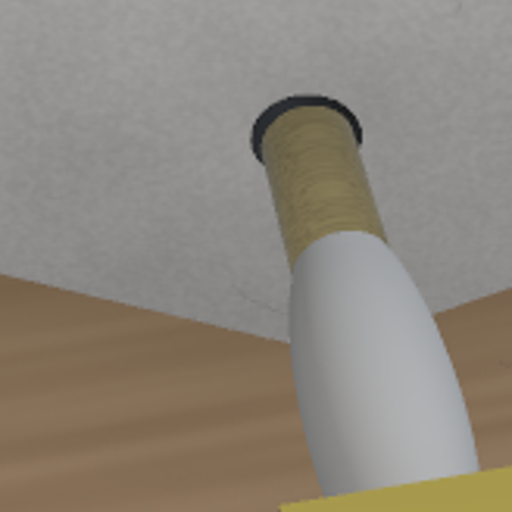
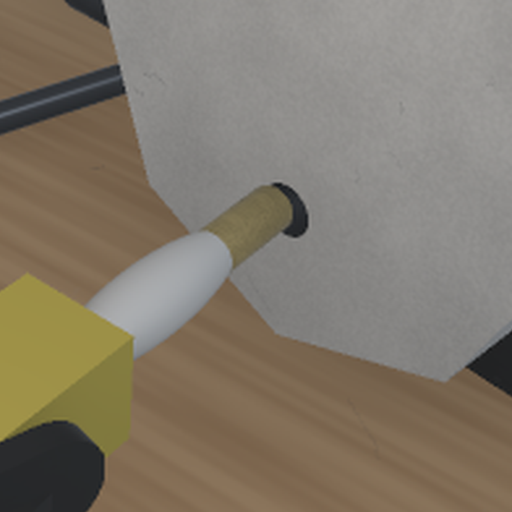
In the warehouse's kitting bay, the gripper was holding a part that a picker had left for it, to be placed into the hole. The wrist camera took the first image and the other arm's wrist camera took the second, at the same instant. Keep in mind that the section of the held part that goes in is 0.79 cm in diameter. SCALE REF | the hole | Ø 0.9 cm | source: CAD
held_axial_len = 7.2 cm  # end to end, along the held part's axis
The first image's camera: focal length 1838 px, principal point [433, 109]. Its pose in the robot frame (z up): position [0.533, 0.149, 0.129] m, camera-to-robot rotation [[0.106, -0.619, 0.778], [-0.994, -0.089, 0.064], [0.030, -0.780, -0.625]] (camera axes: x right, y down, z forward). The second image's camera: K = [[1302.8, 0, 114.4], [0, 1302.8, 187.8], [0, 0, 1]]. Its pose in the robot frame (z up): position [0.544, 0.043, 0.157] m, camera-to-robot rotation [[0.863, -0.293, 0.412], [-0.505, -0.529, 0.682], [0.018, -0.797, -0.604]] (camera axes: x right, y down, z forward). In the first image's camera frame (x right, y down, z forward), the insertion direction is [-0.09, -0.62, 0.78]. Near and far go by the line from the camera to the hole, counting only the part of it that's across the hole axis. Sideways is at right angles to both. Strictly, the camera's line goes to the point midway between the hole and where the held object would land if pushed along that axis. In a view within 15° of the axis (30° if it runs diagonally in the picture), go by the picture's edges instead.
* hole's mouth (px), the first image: [306, 138]
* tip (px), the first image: [306, 141]
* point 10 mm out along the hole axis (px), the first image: [311, 216]
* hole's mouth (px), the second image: [285, 210]
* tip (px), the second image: [272, 206]
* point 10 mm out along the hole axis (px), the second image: [242, 236]
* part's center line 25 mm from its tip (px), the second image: [174, 282]
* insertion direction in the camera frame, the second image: [0.74, -0.39, 0.54]
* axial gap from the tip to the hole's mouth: 3.3 mm
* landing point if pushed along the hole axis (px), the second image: [287, 198]
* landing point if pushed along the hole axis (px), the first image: [305, 116]

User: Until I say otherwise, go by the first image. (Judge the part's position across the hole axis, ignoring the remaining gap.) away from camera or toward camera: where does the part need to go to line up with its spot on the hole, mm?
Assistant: away from camera, 2.4 mm

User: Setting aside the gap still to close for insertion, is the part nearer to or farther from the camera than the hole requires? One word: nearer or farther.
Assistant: nearer

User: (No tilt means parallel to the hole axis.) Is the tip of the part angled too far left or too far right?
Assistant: Too far left

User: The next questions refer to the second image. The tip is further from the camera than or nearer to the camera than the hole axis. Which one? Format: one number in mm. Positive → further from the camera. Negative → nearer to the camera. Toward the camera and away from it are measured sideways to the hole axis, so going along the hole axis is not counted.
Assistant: -1.8
